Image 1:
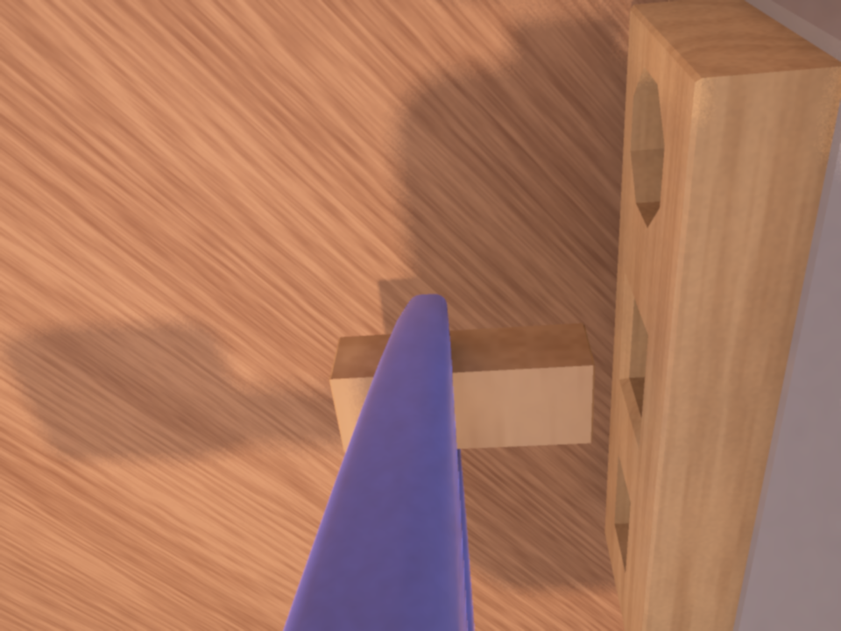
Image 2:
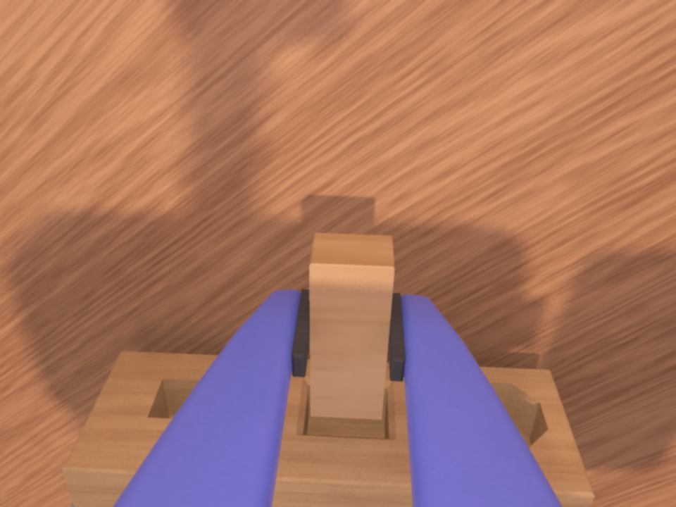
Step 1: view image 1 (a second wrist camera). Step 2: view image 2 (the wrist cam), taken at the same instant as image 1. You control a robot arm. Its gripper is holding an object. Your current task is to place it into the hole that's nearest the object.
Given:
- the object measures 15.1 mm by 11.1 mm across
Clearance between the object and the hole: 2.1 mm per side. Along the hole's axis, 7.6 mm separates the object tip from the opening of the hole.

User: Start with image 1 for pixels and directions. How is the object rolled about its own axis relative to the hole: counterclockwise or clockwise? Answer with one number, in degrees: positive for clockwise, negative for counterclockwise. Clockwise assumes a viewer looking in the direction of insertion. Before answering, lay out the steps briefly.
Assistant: Across its tip, its midline runs from (587, 419) to (589, 343)
Matched to the hole, that would run from (587, 419) to (589, 343)
So it's rolled about 0°
Answer: 0
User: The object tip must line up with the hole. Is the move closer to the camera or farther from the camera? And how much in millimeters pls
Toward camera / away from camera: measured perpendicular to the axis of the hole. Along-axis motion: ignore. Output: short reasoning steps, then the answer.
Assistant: Image 1: tip at (588, 382), hole at (632, 360)
Image 2: tip at (346, 399), hole at (347, 406)
Let g be the gap along the axis, d the offset away from image 1's camera, and s the offset downward in image 1
s ≈ 3.2 mm
In image 1 it looks 6.8 mm out along the axis: 0.98 g + 0.18 d = 6.8
In image 2 it looks -0.1 mm across the axis (right is positive): -0.61 d - 0.79 s = -0.1
Solving: g = 7.7 mm, d = -4.0 mm
Answer: farther, 4.0 mm
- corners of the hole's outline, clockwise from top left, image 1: (626, 284), (645, 338), (638, 437), (620, 378)
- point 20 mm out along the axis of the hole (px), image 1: (507, 366)
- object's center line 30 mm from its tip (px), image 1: (398, 392)
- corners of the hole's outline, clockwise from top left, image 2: (308, 380), (387, 384), (389, 434), (302, 430)
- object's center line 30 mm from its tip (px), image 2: (351, 289)
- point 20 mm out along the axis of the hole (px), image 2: (349, 341)
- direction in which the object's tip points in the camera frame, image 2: [-0.02, 0.84, 0.55]
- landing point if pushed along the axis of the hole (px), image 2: (345, 423)
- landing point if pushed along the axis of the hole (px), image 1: (638, 380)
